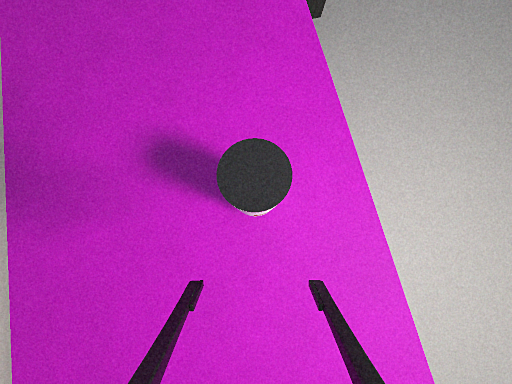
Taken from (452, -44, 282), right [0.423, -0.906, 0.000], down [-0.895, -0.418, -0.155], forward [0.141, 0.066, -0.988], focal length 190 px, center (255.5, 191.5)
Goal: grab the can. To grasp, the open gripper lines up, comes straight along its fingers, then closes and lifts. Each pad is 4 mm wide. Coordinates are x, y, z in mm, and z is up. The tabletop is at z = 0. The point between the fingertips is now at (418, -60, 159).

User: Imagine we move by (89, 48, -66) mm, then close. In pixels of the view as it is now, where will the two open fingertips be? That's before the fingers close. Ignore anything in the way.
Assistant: (219, 159) and (281, 158)

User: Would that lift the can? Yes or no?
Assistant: No

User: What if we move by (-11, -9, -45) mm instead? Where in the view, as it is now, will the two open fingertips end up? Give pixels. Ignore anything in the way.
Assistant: (221, 282) and (298, 282)

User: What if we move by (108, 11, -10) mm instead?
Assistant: (261, 132) and (346, 132)

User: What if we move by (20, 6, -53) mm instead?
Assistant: (224, 239) and (295, 239)

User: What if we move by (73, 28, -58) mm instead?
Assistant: (228, 179) and (293, 179)
